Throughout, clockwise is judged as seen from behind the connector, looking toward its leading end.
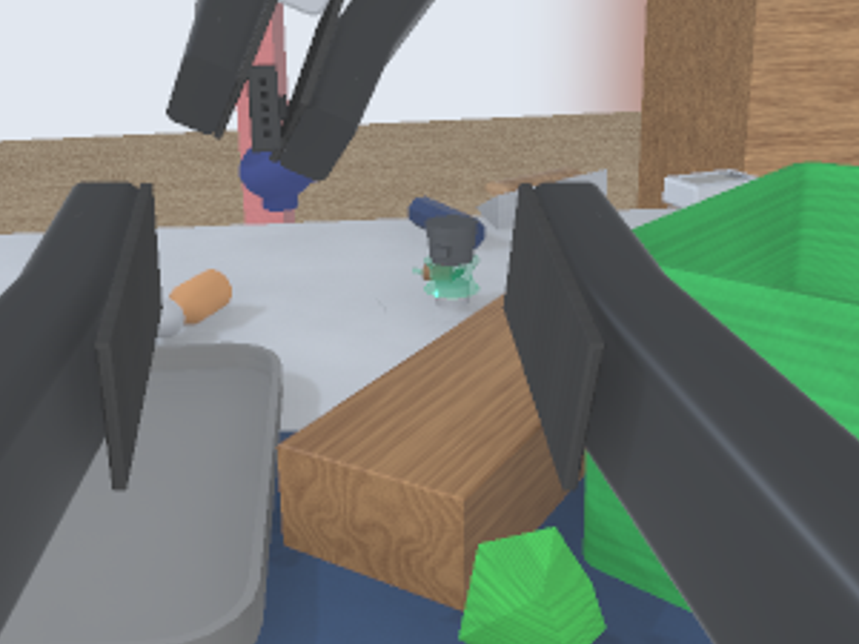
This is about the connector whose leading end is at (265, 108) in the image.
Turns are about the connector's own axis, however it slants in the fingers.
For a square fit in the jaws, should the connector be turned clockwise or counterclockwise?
counterclockwise
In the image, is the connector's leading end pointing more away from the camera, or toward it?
toward
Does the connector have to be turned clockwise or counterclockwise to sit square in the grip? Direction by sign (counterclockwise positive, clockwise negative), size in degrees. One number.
26
